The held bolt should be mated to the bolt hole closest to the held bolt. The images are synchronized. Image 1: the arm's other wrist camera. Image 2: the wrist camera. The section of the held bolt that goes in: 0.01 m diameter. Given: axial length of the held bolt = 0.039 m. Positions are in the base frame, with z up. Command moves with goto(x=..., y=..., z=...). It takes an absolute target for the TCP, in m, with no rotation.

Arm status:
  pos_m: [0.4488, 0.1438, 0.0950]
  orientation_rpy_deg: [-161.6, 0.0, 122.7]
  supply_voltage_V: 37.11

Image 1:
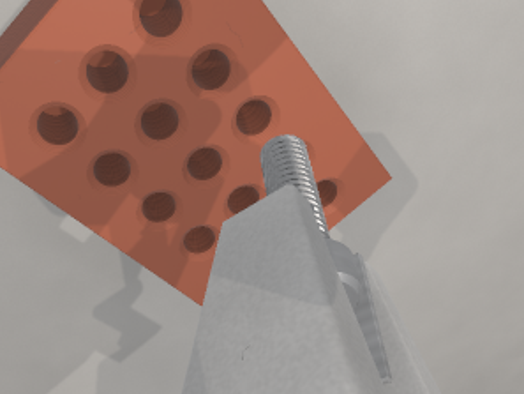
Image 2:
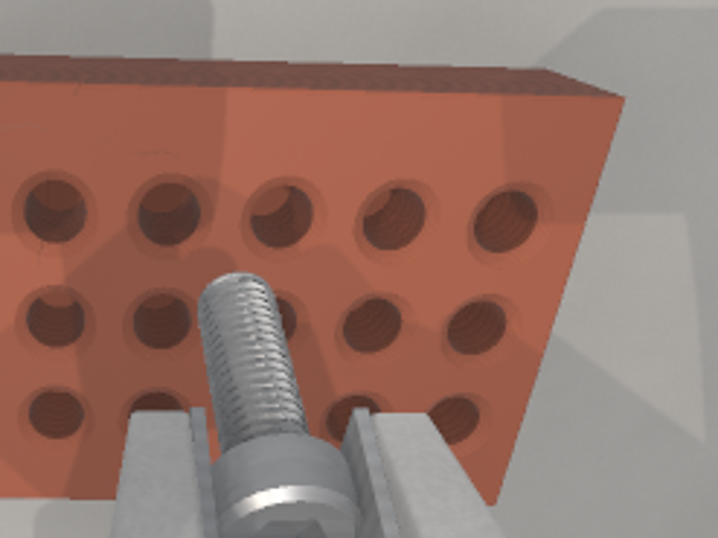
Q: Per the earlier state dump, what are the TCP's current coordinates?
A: [0.4488, 0.1438, 0.0950]
